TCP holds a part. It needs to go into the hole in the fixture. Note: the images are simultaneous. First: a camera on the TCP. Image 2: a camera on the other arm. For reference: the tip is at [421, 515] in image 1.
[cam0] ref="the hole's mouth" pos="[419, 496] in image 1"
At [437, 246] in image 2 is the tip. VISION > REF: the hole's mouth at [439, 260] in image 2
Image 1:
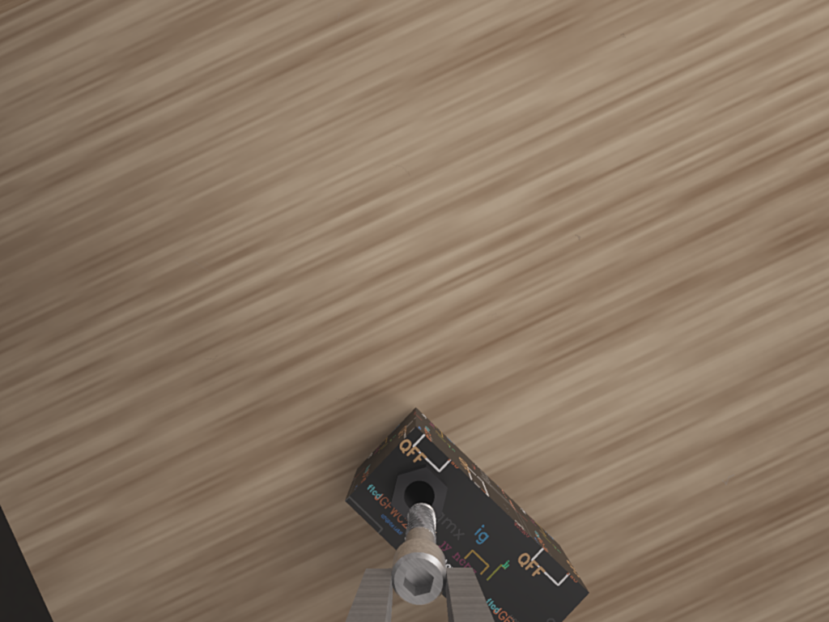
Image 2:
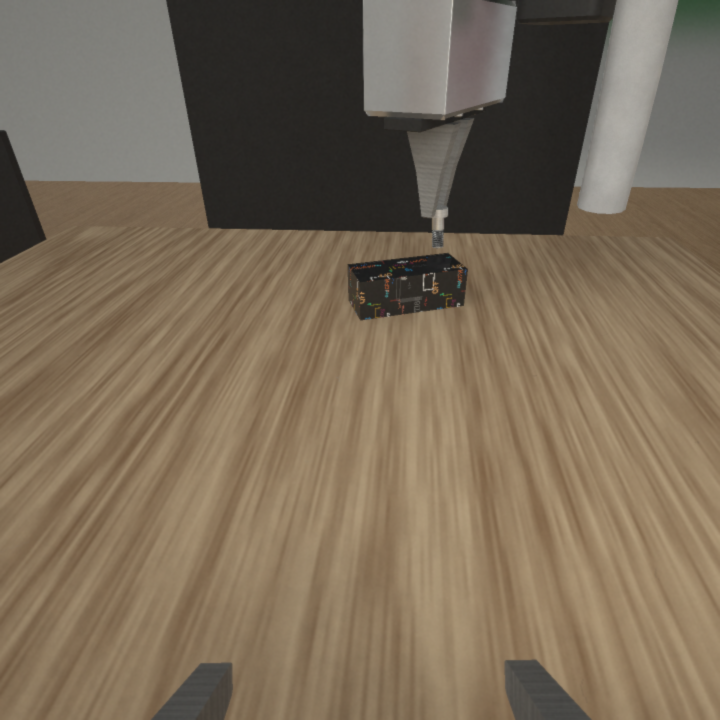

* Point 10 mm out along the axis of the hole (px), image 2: [440, 245]
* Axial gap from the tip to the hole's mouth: 9 mm

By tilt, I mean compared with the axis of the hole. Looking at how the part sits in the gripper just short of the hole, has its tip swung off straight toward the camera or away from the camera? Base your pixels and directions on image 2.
Its tip has swung 4° toward the camera.

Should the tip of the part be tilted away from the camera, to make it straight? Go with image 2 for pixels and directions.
Yes
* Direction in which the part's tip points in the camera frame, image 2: [0.06, 0.88, 0.48]

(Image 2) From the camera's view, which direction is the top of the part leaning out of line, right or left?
Left
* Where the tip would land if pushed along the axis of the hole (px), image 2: [436, 260]
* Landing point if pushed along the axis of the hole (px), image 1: [421, 501]
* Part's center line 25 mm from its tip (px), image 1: [418, 578]
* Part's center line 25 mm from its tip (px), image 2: [438, 208]
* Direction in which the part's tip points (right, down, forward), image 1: [0.04, -0.07, 1.00]
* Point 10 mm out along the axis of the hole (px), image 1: [419, 511]

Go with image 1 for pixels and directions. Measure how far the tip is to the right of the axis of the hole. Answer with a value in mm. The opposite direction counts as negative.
1

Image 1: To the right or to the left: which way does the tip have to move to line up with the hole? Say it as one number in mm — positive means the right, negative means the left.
-1
